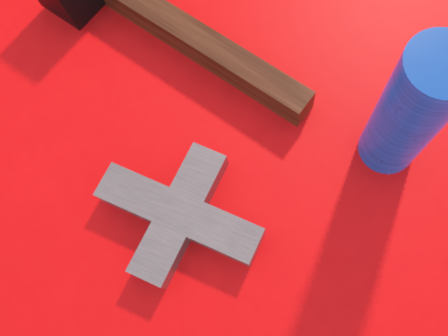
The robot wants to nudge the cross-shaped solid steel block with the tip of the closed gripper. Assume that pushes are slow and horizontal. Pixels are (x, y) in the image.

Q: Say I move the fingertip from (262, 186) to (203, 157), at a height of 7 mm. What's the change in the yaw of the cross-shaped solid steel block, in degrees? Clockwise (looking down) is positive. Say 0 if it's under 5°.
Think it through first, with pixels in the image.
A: In the image, it goes mostly left.
The center of mass is at (180, 214).
The push's line passes above the center of mass.
Pushing left, above the center of mass, turns it counterclockwise.
Answer: -21
